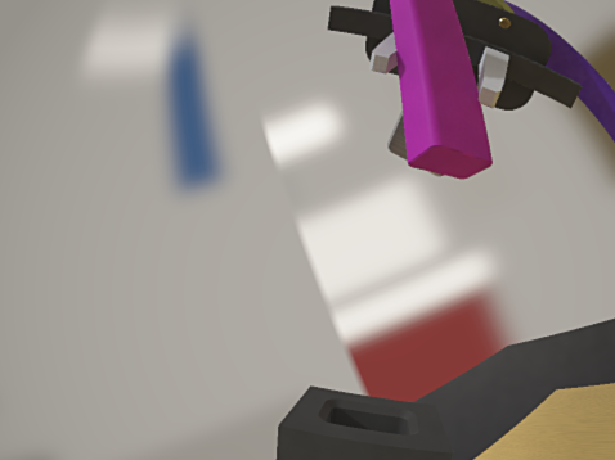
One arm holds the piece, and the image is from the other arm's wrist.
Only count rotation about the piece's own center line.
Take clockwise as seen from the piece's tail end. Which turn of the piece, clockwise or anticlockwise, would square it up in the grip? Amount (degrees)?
28° clockwise
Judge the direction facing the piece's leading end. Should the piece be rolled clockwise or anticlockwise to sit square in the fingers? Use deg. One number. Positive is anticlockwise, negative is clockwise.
28
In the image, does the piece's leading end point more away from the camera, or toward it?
toward
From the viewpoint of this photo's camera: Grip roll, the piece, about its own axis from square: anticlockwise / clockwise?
clockwise
